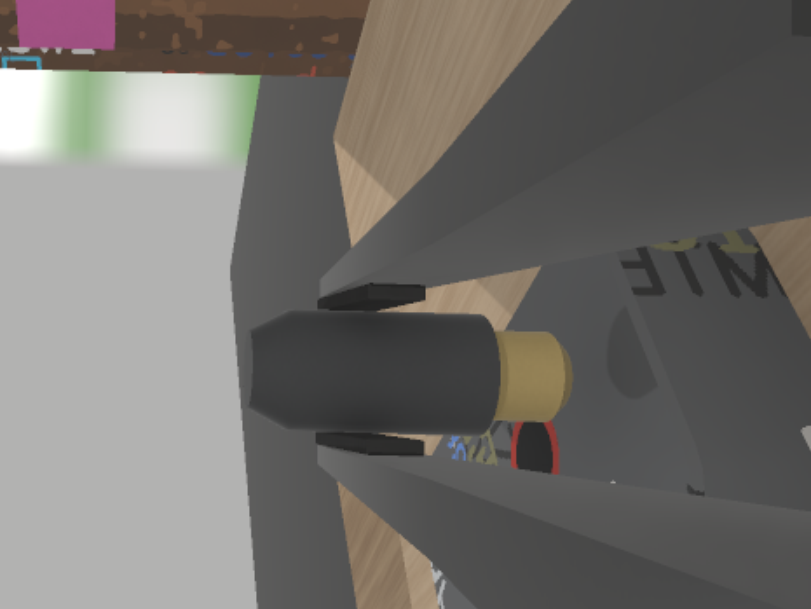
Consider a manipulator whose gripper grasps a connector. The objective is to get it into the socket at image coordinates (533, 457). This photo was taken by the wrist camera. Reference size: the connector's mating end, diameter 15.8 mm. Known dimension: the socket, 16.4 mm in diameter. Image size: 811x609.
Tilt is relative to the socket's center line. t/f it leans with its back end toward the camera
false
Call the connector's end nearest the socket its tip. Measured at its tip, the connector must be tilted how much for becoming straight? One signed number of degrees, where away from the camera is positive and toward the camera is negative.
+2°
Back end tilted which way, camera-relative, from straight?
Away from the camera.
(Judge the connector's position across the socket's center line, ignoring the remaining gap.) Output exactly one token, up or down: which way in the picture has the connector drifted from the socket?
up
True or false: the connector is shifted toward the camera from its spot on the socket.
True
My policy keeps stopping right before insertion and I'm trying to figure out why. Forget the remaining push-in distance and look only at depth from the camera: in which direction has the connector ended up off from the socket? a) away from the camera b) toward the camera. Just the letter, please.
b
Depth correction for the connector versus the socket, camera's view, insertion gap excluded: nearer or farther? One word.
farther
